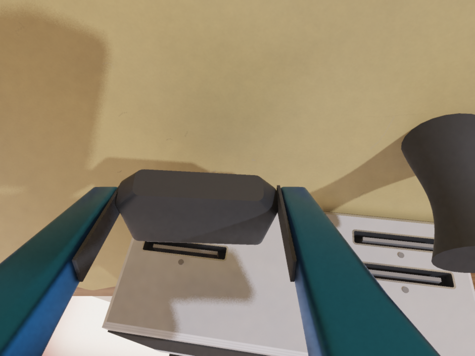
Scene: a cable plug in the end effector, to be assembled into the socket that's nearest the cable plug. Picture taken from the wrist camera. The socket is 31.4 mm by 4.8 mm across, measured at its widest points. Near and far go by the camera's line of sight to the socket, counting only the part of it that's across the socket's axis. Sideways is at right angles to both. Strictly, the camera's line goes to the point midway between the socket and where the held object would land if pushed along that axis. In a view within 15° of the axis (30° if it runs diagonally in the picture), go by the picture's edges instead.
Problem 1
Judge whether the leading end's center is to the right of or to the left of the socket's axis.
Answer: Right
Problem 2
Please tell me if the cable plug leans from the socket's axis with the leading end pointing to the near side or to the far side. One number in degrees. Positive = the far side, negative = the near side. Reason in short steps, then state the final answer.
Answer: Leading end at (199, 236)
30 mm back along its center line: (199, 191)
If it were straight, that would be at (177, 183)
The difference has a component of 15.0 px to the near side
At about 3.75 px/mm, that's 15.0 / 3.75 = 4.0 mm
Its back end leans asin(4.0 / 30) = 8° that way, so its leading end points to the far side
Final answer: 8
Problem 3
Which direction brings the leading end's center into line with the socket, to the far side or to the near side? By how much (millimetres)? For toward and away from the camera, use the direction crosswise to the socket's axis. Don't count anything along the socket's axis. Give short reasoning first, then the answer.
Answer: Leading end at (199, 236), socket at (184, 248)
Gap along the axis ≈ 23.1 mm
Pushed straight in, it lands at (209, 261)
Its miss has a component of 23.4 px to the near side
Scale that way ≈ 2.56 px/mm
Offset = 23.4 / 2.56 = 9.1 mm
Final answer: Far side, 9.1 mm
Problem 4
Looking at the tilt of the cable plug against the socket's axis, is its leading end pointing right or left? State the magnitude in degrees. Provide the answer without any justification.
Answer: Left, 7°
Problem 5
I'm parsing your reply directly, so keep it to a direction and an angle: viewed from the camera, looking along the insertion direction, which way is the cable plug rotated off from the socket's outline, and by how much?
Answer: counterclockwise 8°
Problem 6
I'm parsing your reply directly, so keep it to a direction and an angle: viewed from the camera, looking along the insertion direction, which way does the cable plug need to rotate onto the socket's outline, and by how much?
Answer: clockwise 8°
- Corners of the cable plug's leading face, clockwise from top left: (147, 227), (249, 231), (250, 245), (145, 241)
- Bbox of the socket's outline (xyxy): [142, 237, 226, 259]
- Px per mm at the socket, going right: 2.8
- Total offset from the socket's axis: 10.9 mm
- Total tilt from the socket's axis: 10°
